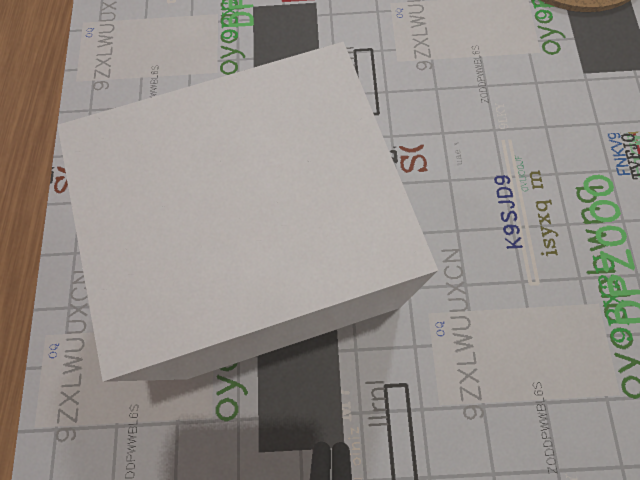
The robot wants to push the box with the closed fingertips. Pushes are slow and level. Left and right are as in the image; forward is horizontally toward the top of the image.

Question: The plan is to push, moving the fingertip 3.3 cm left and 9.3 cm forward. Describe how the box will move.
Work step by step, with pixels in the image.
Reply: The push goes from [330, 474] to [244, 207].
In the image, it goes mostly up.
The center of mass is at [255, 230]. Projected to the push's height, it's at [244, 208].
The push's line passes through the center of mass.
Pushing up, through the center of mass, slides it with almost no turn.
Answer: It slides along with almost no turn.
